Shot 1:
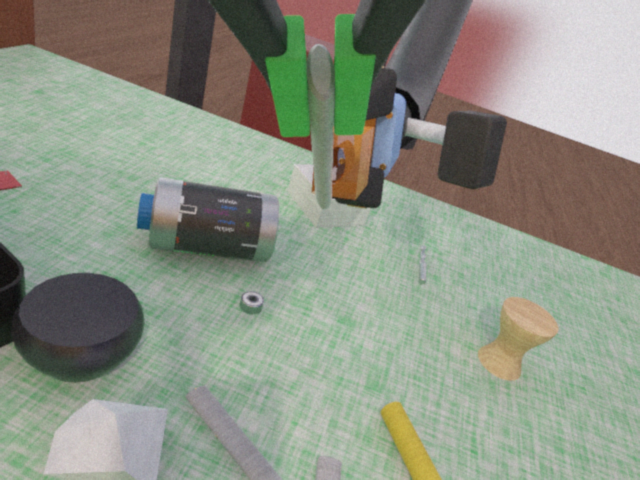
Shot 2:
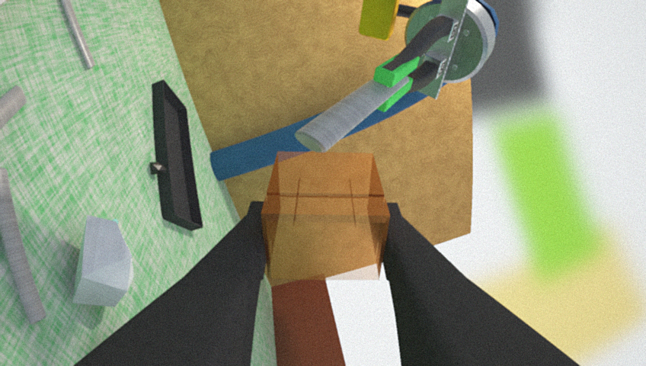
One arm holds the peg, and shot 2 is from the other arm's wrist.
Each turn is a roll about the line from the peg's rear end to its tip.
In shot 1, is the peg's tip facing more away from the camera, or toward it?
Away

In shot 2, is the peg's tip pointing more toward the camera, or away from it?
Toward

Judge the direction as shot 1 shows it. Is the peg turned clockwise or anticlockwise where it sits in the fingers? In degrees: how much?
3.7° anticlockwise
